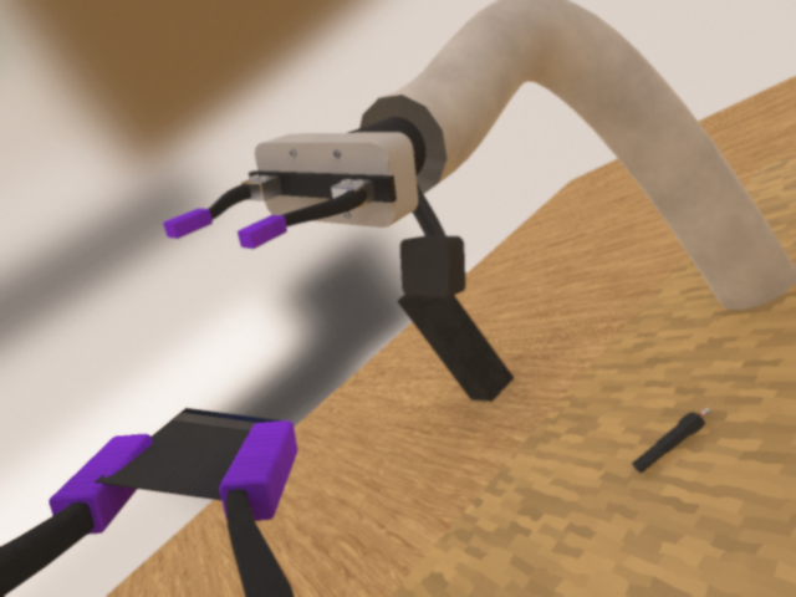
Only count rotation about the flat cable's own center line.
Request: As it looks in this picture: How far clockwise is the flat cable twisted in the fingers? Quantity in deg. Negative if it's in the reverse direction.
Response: 14
